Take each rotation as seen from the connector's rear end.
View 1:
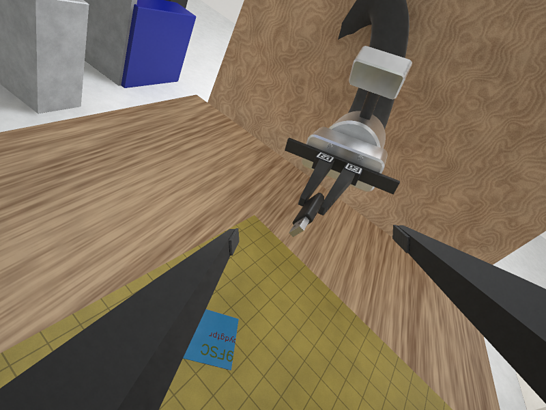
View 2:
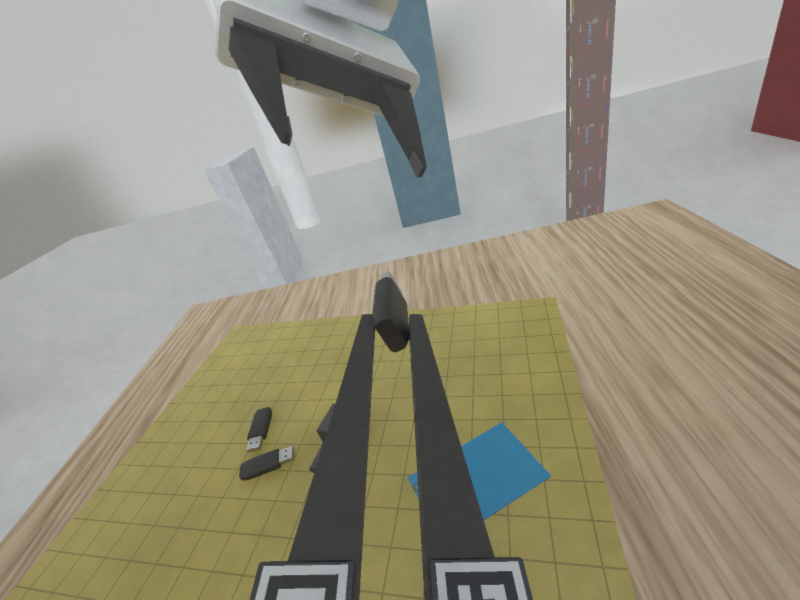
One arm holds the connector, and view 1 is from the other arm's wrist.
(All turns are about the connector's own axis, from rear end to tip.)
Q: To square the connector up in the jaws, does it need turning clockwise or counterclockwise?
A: Clockwise
